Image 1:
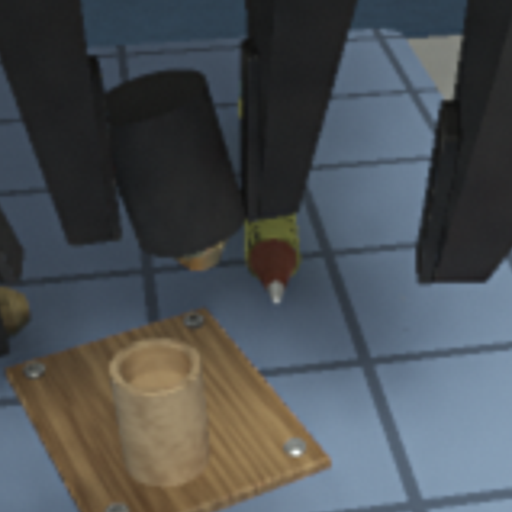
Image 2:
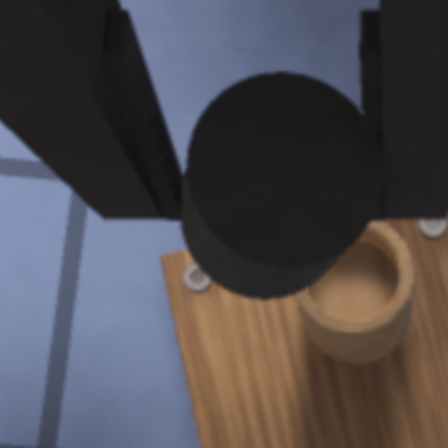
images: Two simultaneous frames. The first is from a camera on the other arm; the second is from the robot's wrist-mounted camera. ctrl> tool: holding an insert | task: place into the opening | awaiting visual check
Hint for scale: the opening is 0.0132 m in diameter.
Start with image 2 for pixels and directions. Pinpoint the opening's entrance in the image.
[351, 274]
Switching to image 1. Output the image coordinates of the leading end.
[203, 260]
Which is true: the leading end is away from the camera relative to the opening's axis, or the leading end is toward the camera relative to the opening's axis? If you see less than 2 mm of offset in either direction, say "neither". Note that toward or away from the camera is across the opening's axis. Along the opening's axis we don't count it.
neither
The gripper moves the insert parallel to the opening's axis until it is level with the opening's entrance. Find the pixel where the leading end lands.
[211, 356]
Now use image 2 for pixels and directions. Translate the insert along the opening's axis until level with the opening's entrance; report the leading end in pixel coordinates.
[275, 271]
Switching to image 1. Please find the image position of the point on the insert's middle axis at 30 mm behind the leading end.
[148, 97]
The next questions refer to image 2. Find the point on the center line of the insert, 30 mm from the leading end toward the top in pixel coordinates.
[286, 170]
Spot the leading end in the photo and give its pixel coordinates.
[258, 229]
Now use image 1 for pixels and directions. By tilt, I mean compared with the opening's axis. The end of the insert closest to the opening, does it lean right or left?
It leans right.
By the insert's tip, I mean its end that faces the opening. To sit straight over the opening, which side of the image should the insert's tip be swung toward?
Left
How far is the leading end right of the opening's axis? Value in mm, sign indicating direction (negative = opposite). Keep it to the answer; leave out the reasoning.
10.7
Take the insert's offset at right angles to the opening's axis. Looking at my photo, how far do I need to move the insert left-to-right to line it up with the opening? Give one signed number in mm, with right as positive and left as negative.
-10.7 mm
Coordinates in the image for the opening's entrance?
[155, 364]
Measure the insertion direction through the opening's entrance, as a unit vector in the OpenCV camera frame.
[-0.01, 0.73, 0.69]
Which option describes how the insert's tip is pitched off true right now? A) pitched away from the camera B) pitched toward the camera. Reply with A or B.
B
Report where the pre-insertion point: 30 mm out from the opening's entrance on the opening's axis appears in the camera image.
[136, 222]
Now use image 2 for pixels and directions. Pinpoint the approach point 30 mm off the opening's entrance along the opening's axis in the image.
[341, 211]
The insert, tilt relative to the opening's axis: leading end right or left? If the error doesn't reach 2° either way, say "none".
Left
